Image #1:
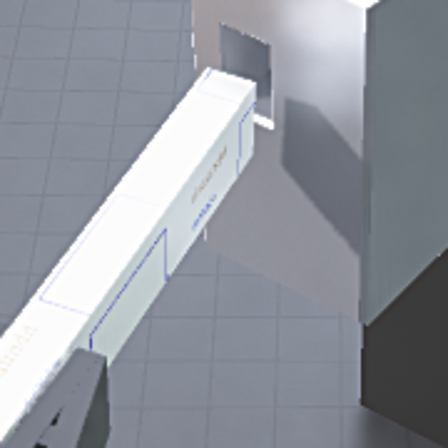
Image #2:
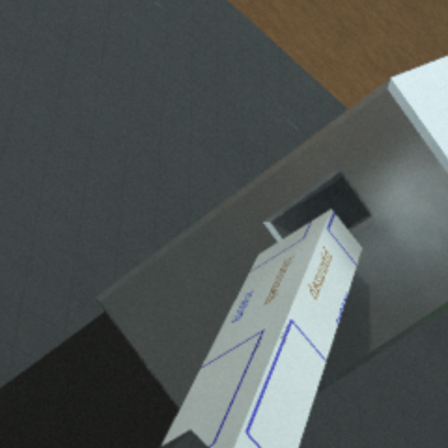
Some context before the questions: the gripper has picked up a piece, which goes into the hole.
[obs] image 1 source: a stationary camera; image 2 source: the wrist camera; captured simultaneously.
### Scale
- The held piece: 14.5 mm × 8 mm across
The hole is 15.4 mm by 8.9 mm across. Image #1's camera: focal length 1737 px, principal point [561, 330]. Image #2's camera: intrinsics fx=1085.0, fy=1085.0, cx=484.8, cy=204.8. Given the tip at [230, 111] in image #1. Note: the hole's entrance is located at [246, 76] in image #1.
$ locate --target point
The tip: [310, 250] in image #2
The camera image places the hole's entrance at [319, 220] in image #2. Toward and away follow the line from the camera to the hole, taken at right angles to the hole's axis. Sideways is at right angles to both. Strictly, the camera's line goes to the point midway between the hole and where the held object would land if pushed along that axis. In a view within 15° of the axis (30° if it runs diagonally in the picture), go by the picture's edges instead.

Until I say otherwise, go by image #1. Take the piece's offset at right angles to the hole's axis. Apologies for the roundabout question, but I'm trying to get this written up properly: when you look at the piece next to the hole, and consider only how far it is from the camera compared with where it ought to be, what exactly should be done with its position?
Move it farther from the camera
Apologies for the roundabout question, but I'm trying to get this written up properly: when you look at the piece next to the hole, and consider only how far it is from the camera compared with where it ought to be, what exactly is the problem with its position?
It's too close to the camera
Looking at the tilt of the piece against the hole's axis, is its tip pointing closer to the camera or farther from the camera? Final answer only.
farther
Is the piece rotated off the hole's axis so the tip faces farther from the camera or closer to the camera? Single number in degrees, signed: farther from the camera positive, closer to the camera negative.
9
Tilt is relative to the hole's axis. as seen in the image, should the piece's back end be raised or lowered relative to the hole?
it should be raised.
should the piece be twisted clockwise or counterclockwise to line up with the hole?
counterclockwise
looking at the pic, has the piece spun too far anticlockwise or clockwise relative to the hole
clockwise
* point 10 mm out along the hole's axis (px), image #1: [207, 105]
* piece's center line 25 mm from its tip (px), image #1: [163, 205]
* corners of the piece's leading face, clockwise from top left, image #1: [207, 67], [255, 82], [253, 153], [207, 139]
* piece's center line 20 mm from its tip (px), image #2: [283, 314]
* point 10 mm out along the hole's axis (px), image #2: [298, 234]
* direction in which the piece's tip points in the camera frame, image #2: [0.04, -0.41, 0.91]
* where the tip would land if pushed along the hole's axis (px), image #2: [327, 238]
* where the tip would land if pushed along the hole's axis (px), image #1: [262, 87]
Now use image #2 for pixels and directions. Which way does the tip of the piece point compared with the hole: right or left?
Left
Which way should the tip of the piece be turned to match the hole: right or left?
Right
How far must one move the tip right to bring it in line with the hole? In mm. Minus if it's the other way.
-1.3
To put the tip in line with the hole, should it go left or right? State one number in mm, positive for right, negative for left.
-1.3
